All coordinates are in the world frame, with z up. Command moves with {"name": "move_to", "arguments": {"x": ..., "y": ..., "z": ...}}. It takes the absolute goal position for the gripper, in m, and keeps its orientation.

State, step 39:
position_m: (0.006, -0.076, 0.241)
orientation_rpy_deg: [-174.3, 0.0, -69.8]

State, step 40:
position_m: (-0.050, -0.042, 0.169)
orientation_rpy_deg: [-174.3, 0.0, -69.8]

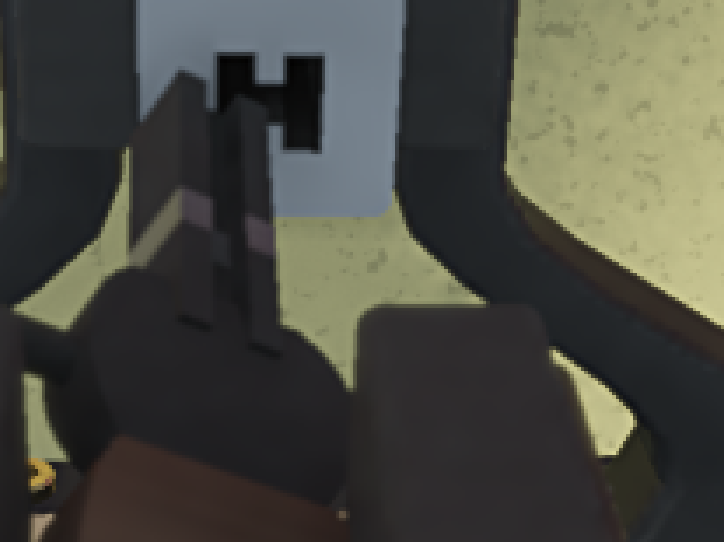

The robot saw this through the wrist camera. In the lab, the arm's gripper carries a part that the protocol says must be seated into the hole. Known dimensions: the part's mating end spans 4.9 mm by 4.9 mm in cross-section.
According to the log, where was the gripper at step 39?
(0.006, -0.076, 0.241)

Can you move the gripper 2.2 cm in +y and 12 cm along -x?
{"name": "move_to", "arguments": {"x": -0.170, "y": -0.020, "z": 0.169}}

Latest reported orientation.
[-174.3, 0.0, -69.8]
